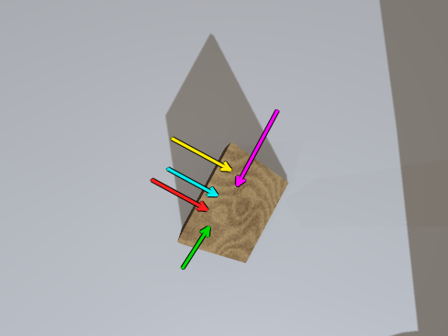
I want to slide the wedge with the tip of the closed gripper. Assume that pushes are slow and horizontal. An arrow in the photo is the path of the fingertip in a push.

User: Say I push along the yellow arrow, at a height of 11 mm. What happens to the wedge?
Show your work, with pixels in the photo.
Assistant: The push goes from [172, 138] to [229, 169].
In the photo, it goes mostly right.
The center of mass is at [227, 202].
The push's line passes above the center of mass.
Pushing right, above the center of mass, turns it clockwise.
Answer: It slides, and turns clockwise by about 30° (seen from above).
